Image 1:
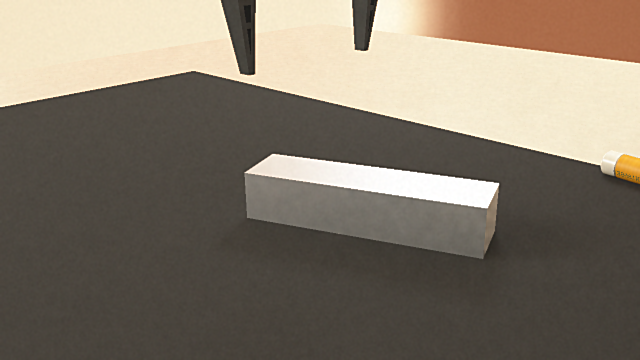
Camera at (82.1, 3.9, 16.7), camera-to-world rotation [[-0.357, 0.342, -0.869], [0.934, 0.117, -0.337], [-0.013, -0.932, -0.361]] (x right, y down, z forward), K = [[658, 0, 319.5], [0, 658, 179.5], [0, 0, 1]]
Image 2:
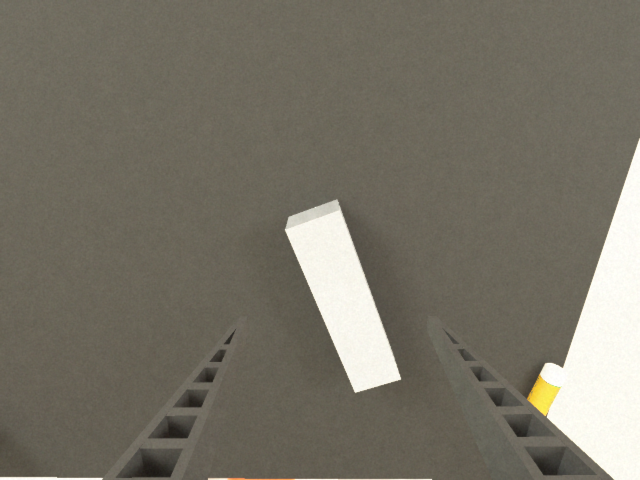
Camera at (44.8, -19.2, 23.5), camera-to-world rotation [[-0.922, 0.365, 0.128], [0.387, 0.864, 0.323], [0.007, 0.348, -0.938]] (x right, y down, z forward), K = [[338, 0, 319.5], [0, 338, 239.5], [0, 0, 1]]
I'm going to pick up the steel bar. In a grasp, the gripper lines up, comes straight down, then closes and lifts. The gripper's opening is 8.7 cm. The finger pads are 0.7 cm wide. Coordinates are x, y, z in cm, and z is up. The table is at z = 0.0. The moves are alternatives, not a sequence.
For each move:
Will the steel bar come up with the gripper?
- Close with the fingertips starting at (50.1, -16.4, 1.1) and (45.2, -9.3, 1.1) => No
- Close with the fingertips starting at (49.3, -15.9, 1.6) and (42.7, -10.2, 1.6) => No
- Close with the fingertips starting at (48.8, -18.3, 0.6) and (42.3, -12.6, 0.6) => No
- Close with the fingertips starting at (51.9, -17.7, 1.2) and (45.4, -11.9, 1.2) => No
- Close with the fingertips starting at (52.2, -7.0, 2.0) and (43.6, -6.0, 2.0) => Yes
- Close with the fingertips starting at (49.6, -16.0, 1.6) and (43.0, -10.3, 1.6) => No
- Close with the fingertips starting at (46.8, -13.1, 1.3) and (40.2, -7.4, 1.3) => No
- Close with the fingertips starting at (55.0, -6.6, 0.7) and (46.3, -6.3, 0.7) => No
